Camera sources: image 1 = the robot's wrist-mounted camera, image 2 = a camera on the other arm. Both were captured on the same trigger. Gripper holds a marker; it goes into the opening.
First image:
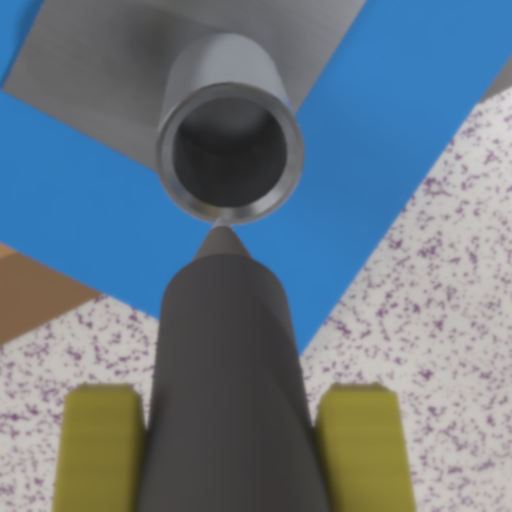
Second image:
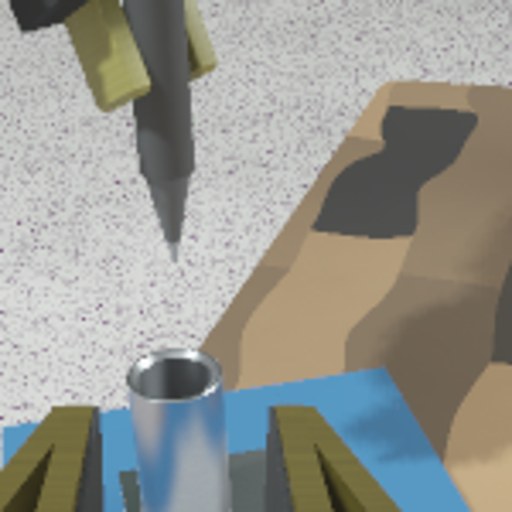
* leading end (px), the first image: (221, 222)
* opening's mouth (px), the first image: (229, 156)
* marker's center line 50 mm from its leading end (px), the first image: (229, 417)
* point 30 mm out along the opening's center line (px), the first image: (234, 212)
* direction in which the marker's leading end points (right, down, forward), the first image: [0.00, -0.37, 0.93]
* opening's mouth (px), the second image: (174, 373)
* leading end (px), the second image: (174, 261)
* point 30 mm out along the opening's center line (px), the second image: (166, 289)
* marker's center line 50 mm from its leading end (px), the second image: (161, 94)
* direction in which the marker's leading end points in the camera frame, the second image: [0.07, 0.84, 0.54]
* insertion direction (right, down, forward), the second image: [0.07, 0.84, 0.54]
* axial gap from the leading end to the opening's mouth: 38.8 mm
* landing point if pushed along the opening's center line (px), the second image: (184, 372)
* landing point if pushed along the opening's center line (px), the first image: (217, 147)

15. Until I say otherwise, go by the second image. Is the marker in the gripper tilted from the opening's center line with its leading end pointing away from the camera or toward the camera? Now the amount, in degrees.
0°

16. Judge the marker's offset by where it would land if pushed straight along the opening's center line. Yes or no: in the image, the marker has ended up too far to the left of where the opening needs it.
No
